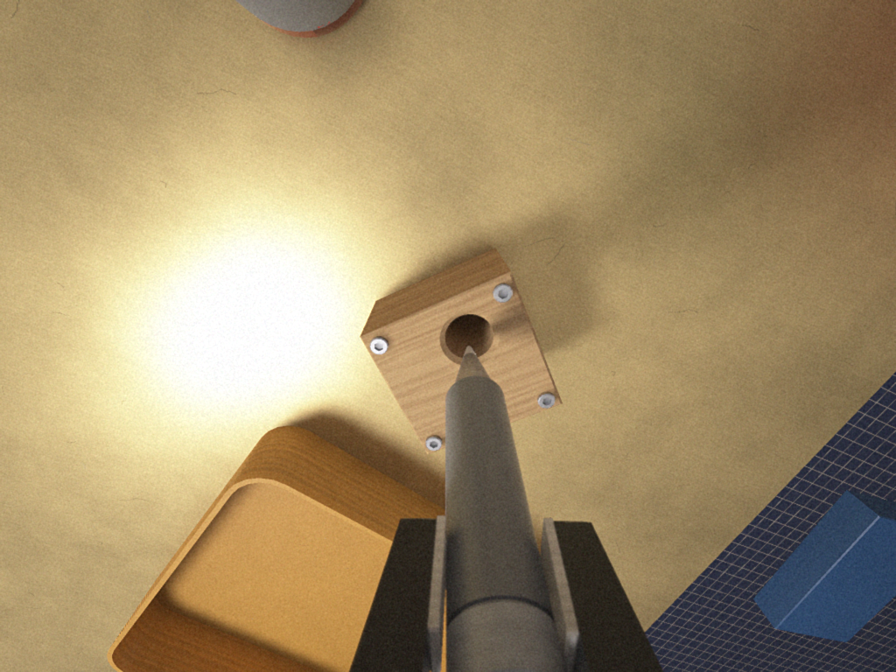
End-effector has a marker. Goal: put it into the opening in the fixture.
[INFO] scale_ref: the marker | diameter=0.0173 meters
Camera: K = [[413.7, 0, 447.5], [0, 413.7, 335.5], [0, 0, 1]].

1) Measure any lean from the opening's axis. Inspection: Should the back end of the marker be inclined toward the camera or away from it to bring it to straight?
The back end should be inclined 3.6° toward the camera.
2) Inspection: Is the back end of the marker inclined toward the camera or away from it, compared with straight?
The back end is inclined 3.6° away from the camera.
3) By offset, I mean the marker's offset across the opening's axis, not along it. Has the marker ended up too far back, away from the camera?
Yes
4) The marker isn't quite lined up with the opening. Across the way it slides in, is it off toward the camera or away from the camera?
away
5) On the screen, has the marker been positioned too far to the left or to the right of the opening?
It has been positioned too far to the left.
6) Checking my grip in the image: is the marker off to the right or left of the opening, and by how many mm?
Left, 0.8 mm
